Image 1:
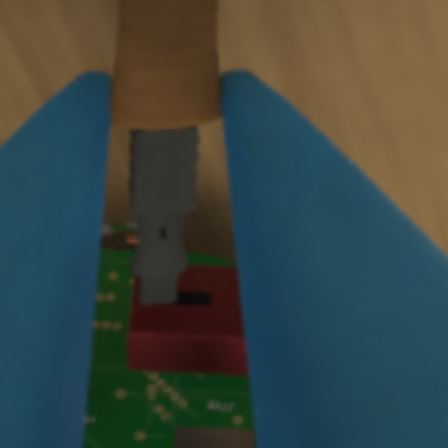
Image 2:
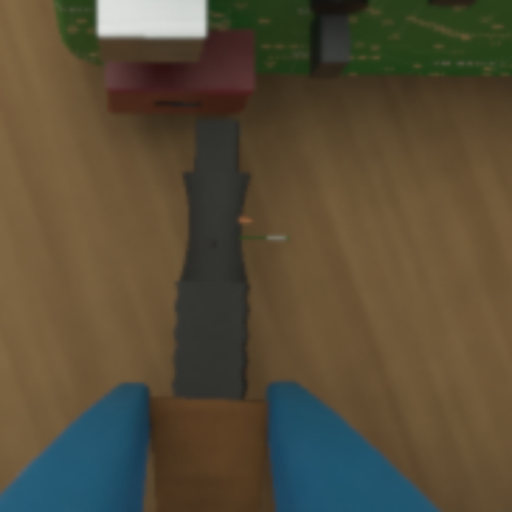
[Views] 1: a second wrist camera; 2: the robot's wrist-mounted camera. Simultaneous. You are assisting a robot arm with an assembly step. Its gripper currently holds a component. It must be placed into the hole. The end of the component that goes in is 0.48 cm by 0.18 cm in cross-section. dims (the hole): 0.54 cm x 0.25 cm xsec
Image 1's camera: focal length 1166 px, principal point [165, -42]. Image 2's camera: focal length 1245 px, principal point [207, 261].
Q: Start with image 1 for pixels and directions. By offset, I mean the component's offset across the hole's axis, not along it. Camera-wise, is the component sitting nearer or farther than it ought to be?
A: nearer
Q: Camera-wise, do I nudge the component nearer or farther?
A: farther
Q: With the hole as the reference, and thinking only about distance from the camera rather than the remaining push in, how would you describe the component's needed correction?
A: Further from the camera
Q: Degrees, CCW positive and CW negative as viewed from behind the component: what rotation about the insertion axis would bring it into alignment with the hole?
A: -11°
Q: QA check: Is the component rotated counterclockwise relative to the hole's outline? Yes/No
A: Yes
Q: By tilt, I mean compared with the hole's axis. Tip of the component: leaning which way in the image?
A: Left
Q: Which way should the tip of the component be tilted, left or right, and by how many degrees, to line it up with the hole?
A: Right, 2 degrees
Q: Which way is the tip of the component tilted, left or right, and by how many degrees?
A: Left, 2 degrees
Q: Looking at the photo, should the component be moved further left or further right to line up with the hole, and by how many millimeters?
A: Further right, 4 mm
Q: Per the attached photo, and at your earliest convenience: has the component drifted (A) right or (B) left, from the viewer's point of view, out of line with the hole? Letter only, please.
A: B
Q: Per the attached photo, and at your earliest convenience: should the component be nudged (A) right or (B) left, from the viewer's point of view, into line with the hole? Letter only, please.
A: A
